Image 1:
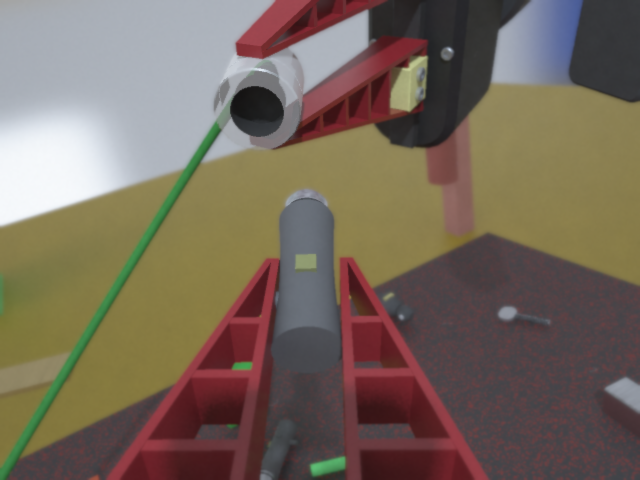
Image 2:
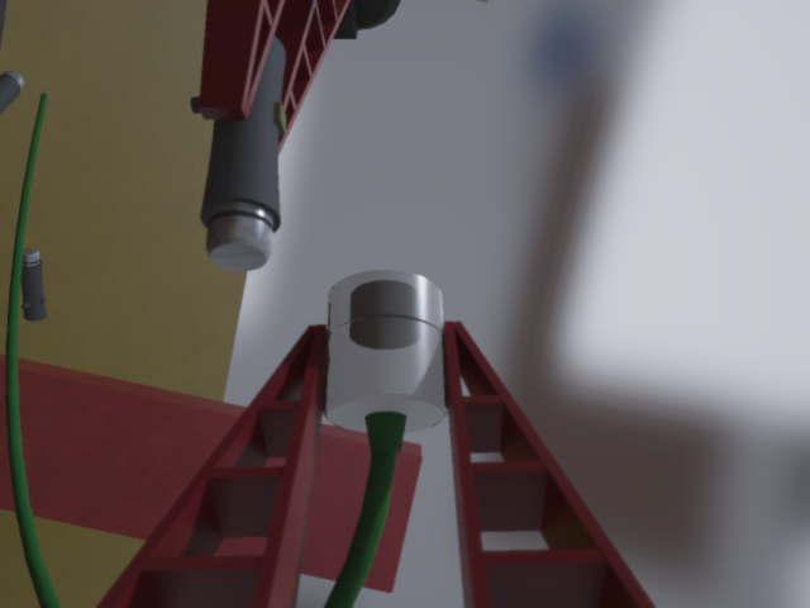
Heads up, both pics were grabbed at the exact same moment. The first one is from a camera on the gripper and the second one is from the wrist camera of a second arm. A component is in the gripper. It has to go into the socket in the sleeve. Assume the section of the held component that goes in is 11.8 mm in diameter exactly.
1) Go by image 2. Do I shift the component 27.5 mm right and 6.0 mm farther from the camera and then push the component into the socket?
Not yet. Tilt the component's back end 2.6 degrees right, pivoting on its tip. Then make that move, and push it straight in.
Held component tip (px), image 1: (306, 204)
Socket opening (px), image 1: (256, 112)
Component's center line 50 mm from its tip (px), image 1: (307, 349)
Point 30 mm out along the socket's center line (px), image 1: (240, 172)
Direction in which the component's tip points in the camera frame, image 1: [-0.03, -0.63, 0.77]
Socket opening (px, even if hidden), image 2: (385, 297)
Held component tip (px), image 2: (238, 258)
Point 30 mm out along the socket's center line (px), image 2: (385, 173)
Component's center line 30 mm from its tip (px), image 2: (246, 127)
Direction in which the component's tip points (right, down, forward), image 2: [0.06, 0.90, -0.43]
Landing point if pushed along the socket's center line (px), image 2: (237, 273)
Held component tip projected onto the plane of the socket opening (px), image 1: (306, 198)
